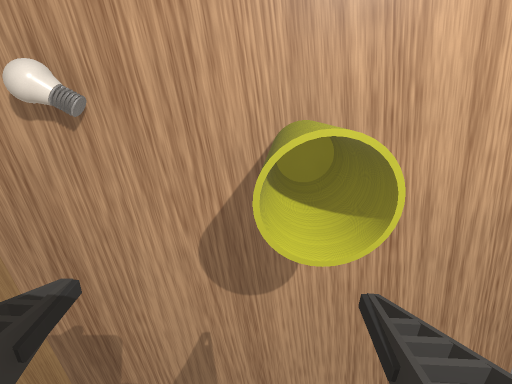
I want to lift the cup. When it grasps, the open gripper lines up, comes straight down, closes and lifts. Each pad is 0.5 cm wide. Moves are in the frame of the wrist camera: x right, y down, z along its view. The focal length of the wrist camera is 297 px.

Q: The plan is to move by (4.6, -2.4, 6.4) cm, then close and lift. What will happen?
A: It's held firmly, and lifts cleanly.
